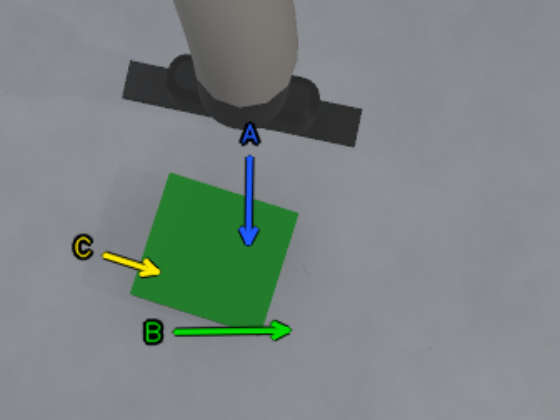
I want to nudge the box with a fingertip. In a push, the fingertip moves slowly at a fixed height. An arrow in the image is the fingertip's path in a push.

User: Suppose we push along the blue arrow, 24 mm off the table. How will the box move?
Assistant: It slides, and turns clockwise by about 10° (seen from above).
